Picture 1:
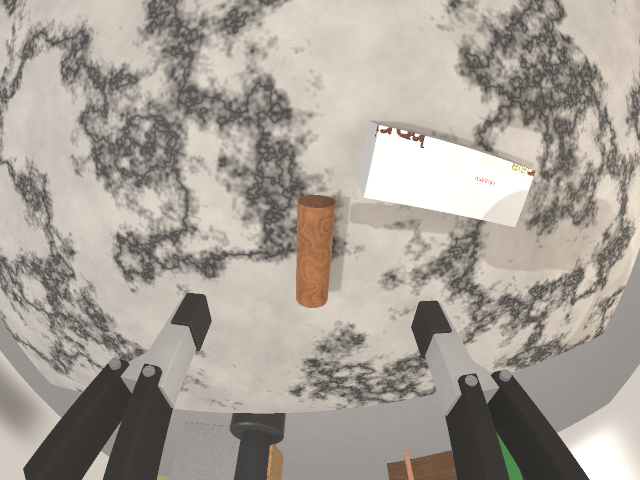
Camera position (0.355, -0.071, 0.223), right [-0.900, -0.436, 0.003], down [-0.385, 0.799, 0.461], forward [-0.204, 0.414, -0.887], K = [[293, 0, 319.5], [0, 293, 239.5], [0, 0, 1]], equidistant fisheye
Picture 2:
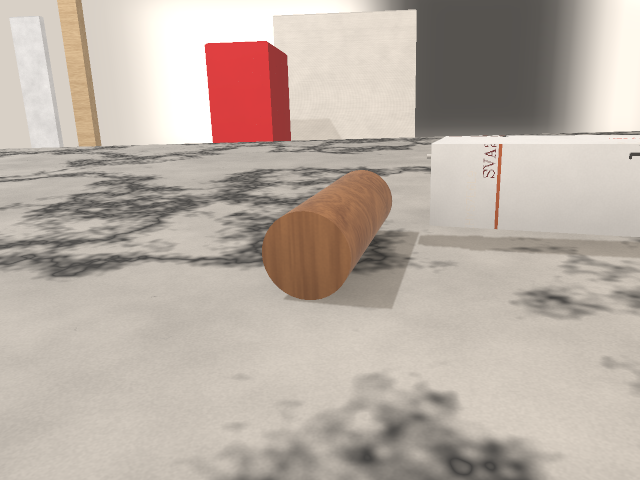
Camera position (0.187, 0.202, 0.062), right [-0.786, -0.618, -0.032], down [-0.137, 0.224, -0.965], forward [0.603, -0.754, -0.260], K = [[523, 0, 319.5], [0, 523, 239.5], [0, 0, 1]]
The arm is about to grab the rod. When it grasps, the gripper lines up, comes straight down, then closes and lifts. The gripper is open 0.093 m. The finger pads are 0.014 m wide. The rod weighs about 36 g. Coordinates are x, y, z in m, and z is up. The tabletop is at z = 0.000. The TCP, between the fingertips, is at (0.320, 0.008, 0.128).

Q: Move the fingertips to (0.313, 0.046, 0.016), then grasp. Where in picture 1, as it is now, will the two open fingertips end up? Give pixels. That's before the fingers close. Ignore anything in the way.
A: (247, 254) and (358, 258)

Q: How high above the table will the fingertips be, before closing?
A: 0.016 m

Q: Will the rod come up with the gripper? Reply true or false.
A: true
